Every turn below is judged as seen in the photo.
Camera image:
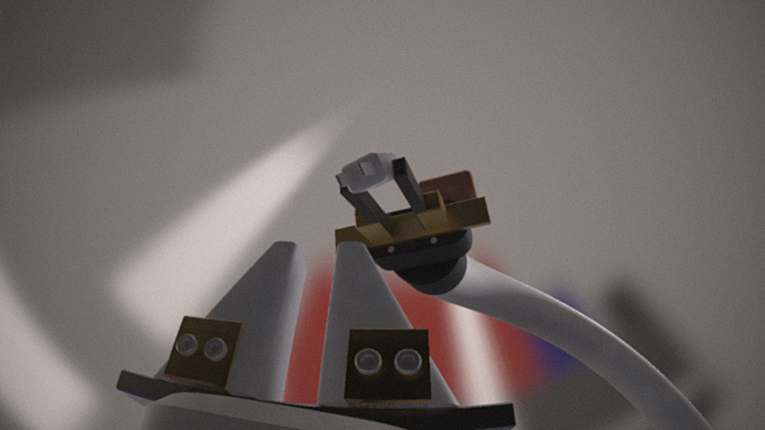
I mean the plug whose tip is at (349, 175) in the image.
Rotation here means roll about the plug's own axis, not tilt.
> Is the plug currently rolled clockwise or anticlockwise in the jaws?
Anticlockwise
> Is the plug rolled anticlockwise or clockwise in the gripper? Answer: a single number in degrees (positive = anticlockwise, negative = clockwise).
+11
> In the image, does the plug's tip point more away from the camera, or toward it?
Toward
